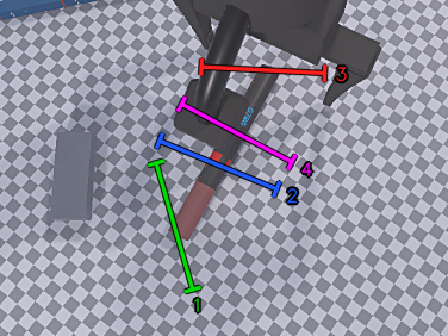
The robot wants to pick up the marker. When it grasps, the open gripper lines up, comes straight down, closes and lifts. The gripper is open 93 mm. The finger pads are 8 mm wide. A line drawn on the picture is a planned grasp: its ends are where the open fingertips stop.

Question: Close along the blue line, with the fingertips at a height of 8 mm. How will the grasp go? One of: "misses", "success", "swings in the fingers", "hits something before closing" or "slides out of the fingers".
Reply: success
